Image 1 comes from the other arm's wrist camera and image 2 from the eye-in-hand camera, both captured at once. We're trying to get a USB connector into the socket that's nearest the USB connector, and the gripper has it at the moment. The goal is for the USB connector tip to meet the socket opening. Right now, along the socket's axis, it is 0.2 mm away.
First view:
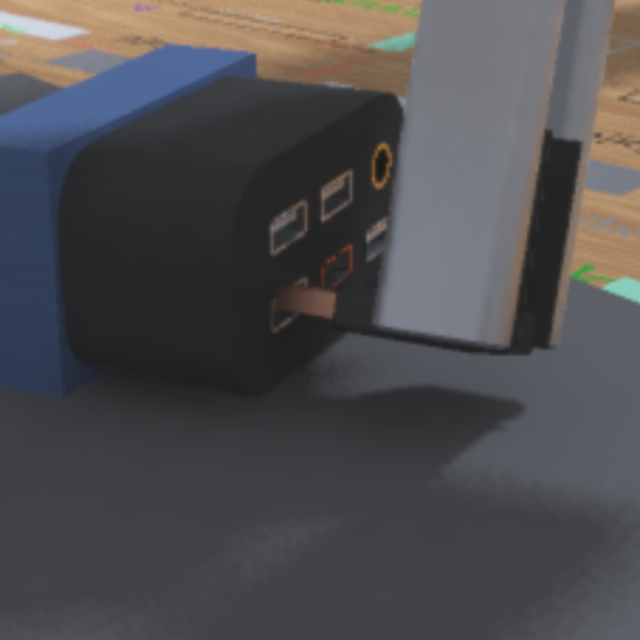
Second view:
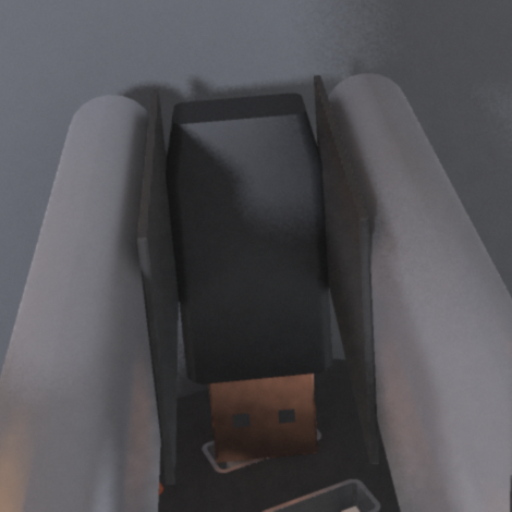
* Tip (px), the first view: (290, 297)
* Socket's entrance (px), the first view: (289, 304)
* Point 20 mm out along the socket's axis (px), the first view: (393, 321)
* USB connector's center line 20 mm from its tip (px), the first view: (394, 314)
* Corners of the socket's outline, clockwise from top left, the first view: (273, 302), (304, 279), (305, 306), (273, 330)
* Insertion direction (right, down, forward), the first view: [-0.88, -0.18, 0.44]
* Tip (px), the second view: (266, 447)
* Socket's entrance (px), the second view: (261, 442)
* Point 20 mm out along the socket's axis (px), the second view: (249, 295)
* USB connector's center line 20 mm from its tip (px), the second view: (254, 299)
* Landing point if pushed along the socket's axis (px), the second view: (266, 448)
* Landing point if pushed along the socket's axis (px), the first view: (289, 297)
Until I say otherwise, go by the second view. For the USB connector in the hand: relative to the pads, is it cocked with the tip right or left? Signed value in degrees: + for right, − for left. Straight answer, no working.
0
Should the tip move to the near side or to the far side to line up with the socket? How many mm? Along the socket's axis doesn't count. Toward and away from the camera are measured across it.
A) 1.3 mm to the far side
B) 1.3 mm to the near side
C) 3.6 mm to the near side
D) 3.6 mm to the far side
A
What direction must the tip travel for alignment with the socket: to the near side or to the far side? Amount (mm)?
1.3 mm to the far side
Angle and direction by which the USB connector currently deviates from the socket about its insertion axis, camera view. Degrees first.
21° clockwise
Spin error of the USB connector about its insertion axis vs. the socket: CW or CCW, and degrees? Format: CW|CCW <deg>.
CW 21
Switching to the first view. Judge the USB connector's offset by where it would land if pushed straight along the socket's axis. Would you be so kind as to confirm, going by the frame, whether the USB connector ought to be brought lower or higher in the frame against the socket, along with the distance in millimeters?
Lower, 1.3 mm
